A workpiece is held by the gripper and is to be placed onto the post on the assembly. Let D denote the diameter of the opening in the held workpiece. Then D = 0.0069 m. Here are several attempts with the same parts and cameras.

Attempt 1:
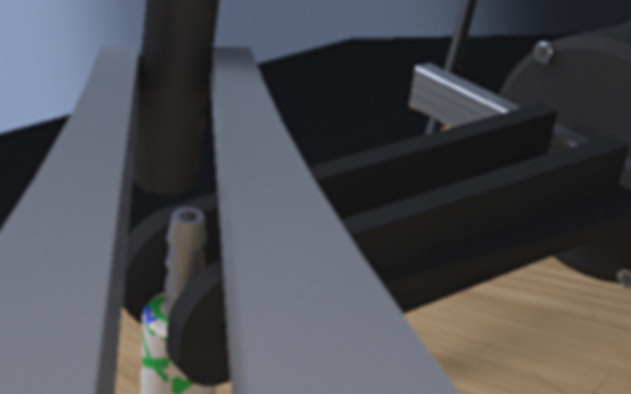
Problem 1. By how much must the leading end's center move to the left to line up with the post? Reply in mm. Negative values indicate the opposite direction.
-4.4

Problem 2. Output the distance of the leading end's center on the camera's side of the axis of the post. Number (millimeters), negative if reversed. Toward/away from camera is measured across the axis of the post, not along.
-0.1
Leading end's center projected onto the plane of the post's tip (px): (161, 214)

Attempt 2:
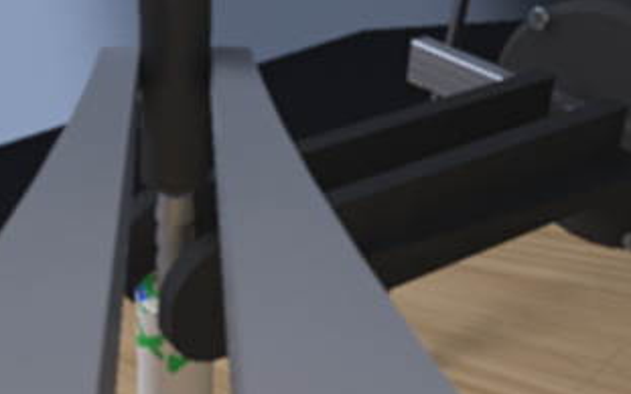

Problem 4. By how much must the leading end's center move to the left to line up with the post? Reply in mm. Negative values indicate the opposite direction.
0.0

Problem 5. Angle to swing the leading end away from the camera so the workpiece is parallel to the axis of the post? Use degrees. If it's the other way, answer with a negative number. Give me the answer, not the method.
0

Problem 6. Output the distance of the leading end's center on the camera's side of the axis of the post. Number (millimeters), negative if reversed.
0.0
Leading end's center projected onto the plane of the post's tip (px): (175, 190)

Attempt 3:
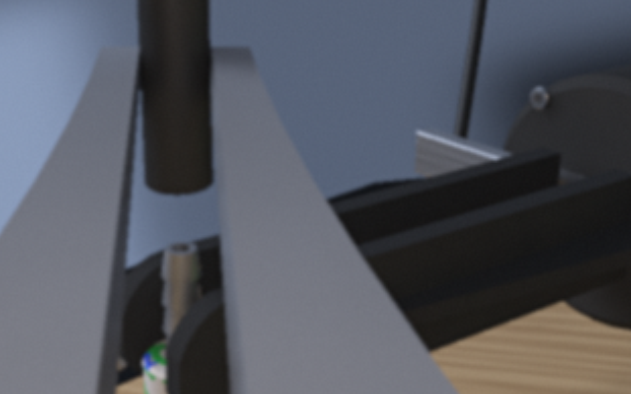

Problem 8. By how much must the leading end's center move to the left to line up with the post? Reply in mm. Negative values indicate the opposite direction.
0.0

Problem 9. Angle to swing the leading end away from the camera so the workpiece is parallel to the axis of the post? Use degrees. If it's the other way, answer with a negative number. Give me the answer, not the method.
0

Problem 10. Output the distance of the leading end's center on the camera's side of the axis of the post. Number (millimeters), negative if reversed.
-0.1
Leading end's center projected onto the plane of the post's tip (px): (180, 247)

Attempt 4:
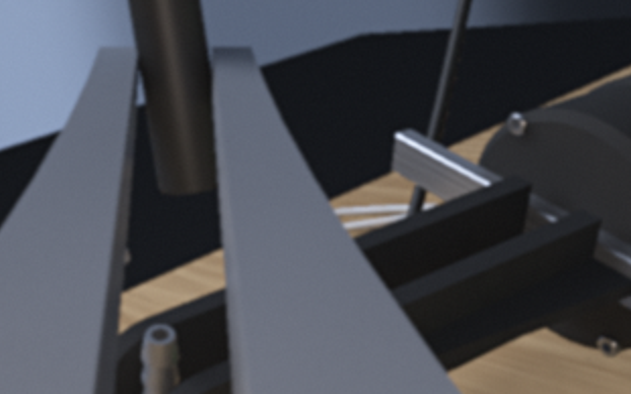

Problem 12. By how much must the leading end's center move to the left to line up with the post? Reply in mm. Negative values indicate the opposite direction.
+5.5

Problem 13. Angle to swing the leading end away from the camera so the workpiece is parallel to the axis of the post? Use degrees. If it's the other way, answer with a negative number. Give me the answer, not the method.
+14

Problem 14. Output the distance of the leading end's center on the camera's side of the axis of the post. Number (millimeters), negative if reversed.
+1.0
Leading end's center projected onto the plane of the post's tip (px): (192, 338)

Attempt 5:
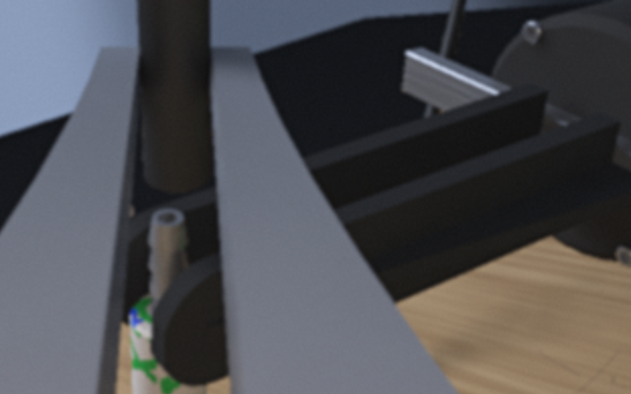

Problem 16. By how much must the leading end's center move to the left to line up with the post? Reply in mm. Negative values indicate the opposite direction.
+1.7

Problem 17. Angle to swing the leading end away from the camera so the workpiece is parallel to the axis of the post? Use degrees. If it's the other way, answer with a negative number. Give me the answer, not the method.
-2

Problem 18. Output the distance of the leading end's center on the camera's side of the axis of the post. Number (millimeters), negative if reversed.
-1.4
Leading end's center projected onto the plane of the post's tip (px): (178, 212)
